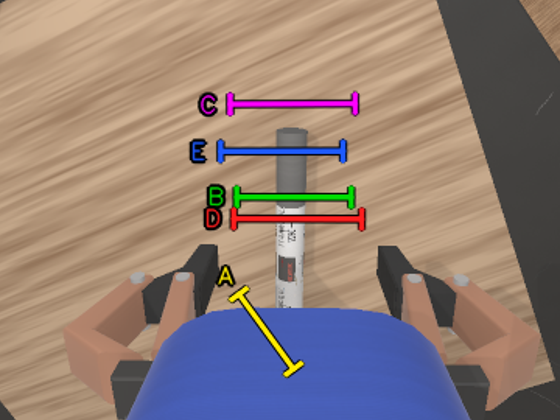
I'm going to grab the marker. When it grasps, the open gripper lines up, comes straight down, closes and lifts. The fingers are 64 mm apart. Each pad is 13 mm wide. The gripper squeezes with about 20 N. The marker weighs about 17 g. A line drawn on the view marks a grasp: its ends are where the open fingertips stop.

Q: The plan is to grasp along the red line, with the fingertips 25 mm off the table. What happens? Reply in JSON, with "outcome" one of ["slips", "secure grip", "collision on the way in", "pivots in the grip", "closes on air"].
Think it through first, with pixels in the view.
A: Open fingertips: (233, 218) and (361, 219)
Way in: clear.
Between the pads: nothing. They close 9 mm short of it.
Answer: {"outcome": "closes on air"}
